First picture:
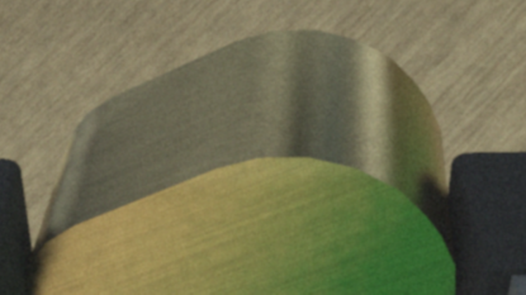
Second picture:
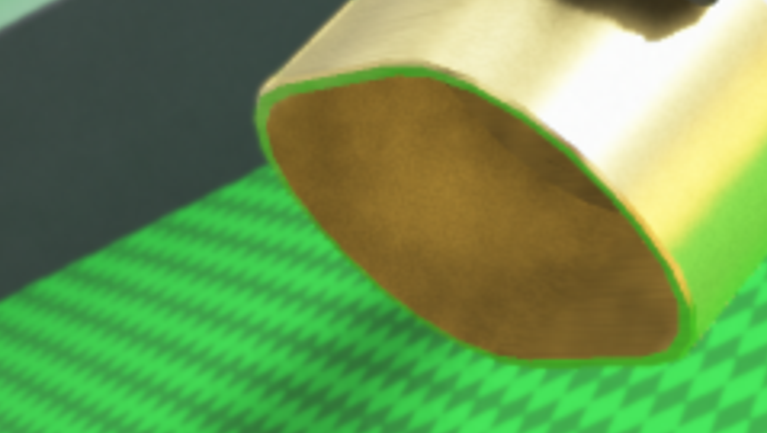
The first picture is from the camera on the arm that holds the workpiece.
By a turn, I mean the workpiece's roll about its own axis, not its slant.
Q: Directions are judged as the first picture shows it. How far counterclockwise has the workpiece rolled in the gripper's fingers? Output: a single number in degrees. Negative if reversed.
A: 32.1

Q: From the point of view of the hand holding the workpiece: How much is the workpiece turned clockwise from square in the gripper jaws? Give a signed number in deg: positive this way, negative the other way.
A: -32.1

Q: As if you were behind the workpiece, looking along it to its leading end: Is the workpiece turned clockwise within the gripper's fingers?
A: No
